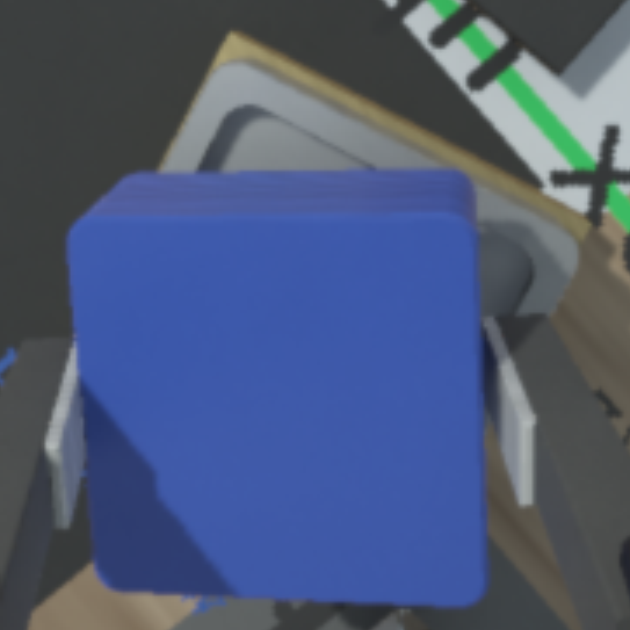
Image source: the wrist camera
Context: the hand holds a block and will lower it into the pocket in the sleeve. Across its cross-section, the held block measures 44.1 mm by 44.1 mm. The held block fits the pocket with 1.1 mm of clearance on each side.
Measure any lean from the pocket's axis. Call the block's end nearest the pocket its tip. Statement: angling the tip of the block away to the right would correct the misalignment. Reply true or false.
false

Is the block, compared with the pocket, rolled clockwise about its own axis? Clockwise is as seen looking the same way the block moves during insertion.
no

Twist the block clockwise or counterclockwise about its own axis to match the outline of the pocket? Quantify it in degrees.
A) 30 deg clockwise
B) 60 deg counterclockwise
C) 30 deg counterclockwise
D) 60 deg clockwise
A

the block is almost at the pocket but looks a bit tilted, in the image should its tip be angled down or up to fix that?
its tip should be angled down.

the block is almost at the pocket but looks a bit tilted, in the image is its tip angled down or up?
its tip is angled up.
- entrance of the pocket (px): (308, 325)
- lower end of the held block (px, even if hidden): (300, 343)
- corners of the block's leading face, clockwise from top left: (119, 176), (470, 171), (481, 510), (143, 500)
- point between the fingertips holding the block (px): (286, 364)
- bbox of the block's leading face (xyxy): [119, 171, 481, 510]
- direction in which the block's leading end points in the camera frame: [0.16, -0.16, 0.97]

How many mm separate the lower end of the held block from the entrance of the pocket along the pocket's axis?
Unclear from nearly end-on: probably 0 to 18 mm. A look from the side would help.
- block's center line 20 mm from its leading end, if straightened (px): (286, 393)
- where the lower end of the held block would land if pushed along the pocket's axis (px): (307, 316)
